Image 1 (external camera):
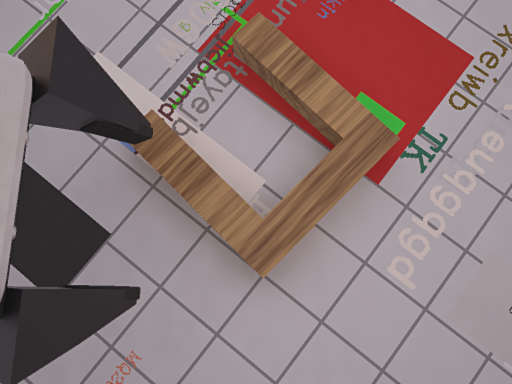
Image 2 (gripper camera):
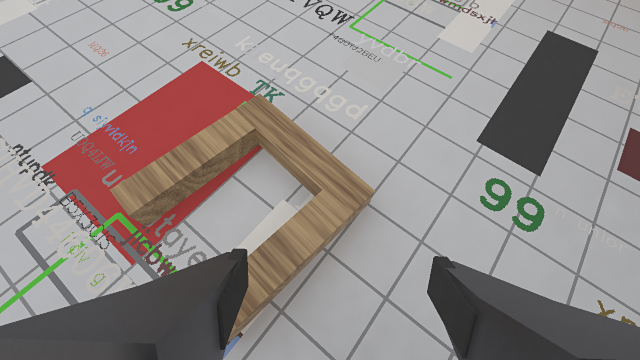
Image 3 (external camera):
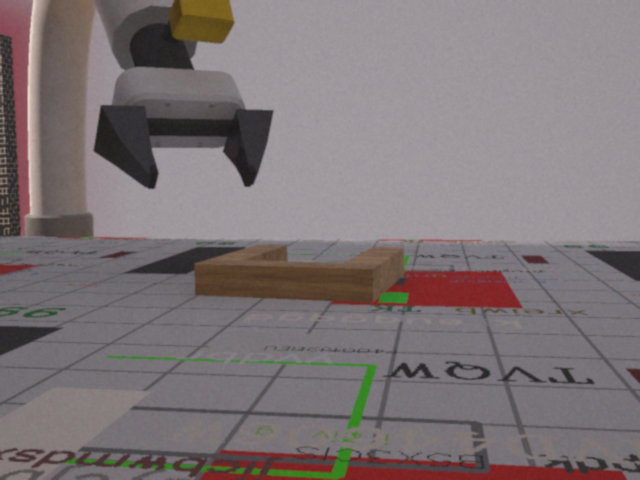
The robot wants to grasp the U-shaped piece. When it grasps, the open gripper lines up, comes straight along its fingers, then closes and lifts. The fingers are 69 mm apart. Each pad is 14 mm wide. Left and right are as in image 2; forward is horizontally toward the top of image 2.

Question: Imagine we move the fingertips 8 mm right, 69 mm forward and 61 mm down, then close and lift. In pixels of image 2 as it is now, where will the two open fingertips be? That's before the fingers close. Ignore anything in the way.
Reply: (289, 181) and (388, 185)

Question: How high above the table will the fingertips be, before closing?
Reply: 12 mm

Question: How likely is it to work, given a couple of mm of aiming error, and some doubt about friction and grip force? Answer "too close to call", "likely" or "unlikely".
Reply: too close to call

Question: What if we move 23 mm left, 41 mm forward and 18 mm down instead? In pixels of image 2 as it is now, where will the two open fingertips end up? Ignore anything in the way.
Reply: (220, 190) and (356, 195)

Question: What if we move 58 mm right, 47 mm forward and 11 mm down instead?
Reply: (381, 174) and (518, 180)

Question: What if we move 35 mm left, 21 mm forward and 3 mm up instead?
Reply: (165, 211) and (338, 218)

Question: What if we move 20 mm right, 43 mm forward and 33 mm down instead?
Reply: (305, 199) and (428, 205)

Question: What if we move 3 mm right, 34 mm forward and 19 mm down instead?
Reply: (270, 204) and (409, 209)

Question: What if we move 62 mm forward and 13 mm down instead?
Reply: (267, 151) and (398, 157)
